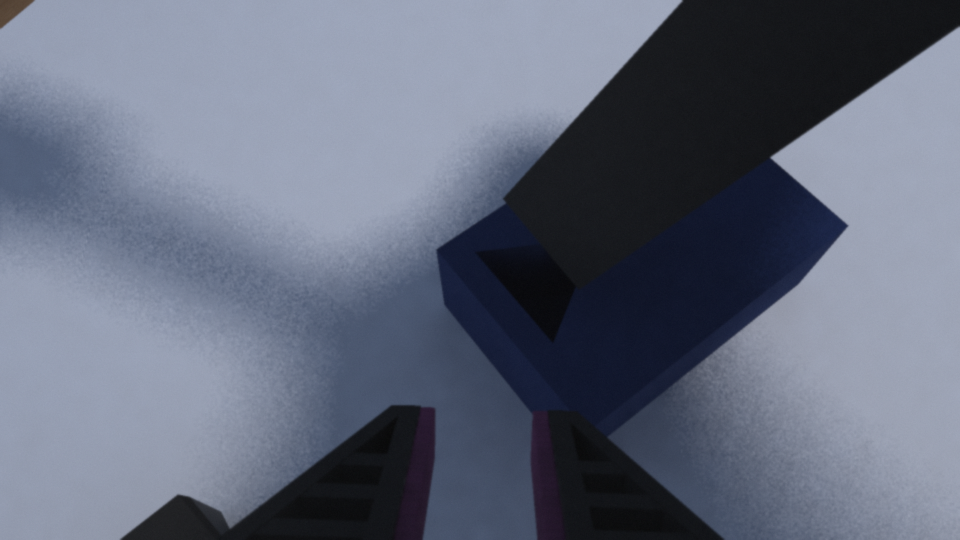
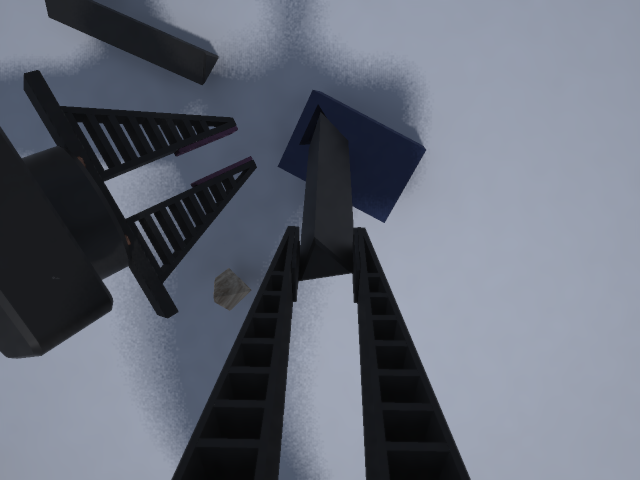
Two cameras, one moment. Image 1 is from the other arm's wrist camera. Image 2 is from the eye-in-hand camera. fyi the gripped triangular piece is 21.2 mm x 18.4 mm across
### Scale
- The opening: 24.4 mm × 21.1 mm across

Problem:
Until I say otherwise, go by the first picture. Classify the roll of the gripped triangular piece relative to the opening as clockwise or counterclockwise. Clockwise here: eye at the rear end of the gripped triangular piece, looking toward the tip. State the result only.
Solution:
Counterclockwise

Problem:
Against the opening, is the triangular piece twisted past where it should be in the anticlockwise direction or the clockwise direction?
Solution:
anticlockwise

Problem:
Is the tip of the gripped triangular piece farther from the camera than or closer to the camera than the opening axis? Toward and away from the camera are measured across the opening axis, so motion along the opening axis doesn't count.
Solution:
Farther

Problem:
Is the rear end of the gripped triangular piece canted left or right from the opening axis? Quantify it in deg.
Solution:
Right, 23°

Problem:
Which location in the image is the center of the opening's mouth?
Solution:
(540, 276)

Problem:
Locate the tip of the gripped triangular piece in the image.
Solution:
(559, 229)

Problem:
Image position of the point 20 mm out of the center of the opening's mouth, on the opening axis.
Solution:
(547, 224)

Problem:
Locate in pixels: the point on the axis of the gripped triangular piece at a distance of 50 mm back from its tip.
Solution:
(744, 67)

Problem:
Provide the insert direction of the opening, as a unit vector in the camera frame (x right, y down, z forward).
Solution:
[0.02, 0.45, 0.89]

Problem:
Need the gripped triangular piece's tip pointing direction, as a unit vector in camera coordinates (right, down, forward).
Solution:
[-0.37, 0.37, 0.85]

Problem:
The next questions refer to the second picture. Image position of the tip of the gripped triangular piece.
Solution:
(326, 133)

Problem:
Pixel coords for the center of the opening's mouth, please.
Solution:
(319, 130)

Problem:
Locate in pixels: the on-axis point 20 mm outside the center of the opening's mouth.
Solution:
(313, 132)

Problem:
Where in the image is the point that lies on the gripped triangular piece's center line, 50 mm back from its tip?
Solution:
(324, 184)

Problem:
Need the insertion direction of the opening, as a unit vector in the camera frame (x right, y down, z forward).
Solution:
[0.15, -0.29, 0.95]

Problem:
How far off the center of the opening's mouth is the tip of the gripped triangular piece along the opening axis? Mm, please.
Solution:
10.8 mm

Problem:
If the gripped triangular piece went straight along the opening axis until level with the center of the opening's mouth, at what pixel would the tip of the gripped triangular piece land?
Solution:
(328, 132)

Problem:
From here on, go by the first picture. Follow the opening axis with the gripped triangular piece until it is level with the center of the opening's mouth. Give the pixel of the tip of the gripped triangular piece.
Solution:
(554, 256)

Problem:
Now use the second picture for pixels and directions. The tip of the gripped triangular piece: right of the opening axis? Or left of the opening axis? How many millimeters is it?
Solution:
Right, 5.1 mm

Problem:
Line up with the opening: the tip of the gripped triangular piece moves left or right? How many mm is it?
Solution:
Left, 5.1 mm
